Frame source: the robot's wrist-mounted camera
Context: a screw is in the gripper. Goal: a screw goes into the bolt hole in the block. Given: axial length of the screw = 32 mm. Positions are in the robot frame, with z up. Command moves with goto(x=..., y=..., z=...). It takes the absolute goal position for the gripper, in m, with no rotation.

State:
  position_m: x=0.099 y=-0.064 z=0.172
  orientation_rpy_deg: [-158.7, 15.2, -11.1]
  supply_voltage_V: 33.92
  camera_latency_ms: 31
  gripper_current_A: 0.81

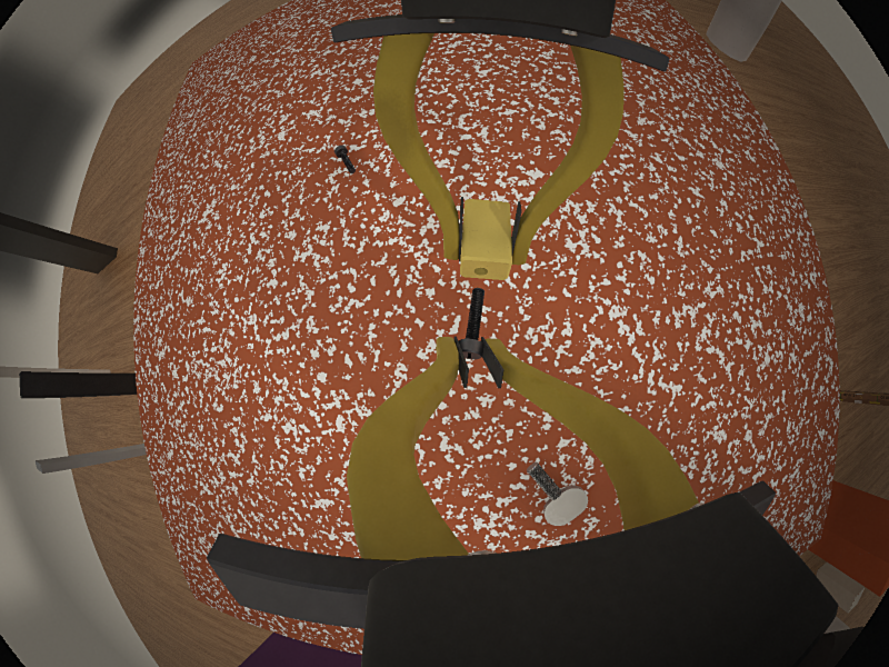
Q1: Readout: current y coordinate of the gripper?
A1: -0.064 m
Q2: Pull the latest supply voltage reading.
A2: 33.92 V
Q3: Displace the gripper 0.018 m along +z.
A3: goto(x=0.099, y=-0.064, z=0.190)
